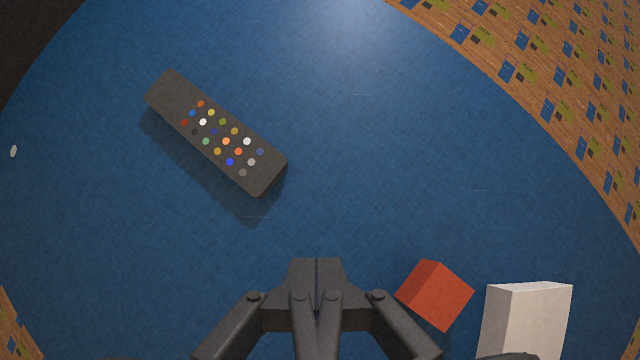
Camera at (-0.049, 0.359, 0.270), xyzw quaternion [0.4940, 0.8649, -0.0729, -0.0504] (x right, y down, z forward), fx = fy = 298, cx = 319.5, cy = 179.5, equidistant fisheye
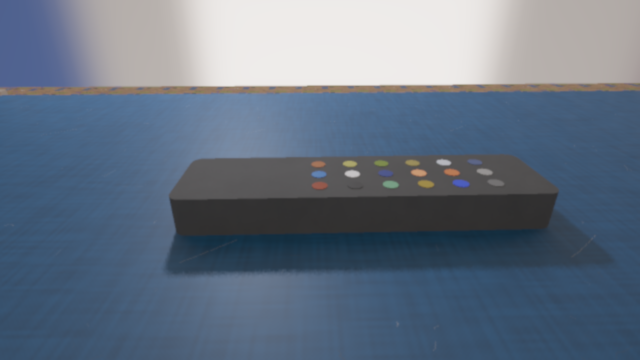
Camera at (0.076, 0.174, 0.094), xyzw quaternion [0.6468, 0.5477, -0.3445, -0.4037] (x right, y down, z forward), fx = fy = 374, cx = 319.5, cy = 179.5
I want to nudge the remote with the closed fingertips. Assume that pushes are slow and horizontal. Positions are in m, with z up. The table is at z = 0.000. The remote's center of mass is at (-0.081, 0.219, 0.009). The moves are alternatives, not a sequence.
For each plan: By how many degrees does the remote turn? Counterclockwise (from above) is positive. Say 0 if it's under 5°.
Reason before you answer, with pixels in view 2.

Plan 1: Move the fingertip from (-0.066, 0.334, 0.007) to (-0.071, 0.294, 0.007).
Center of mass: (359, 190)
Path: (590, 191) to (510, 192)
The line of the push goes through the center of mass.
That leaves almost no lever to turn it.
Answer: 0

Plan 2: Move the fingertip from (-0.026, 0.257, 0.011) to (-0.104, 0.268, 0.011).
Center of mass: (359, 190)
Path: (497, 247) to (433, 162)
Looking along the push, its line passes 0.045 m right of the center of mass.
Pushing on the right turns it counterclockwise.
Answer: 34

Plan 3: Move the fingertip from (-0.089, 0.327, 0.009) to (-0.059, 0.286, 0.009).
Center of mass: (359, 190)
Path: (546, 168) to (512, 200)
Looking along the push, its line passes 0.057 m left of the center of mass.
Pushing on the left turns it clockwise.
Answer: -14

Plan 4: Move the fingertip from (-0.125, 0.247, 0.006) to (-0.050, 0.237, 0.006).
Center of mass: (359, 190)
Path: (384, 158) to (417, 227)
Looking along the push, its line passes 0.021 m left of the center of mass.
Pushing on the left turns it clockwise.
Answer: -45

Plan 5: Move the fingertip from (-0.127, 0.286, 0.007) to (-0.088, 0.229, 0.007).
Center of mass: (359, 190)
Path: (444, 151) to (375, 186)
The line of the push goes through the center of mass.
The fingertip meets that side 48° from head-on, so it slides along it, and the force ends up left of the center of mass.
That turns it clockwise.
Answer: -21

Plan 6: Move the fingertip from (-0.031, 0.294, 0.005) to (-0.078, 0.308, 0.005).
Center of mass: (359, 190)
Path: (570, 242) to (526, 187)
Looking along the push, its line passes 0.086 m right of the center of mass.
Pushing on the right turns it counterclockwise.
Answer: 16
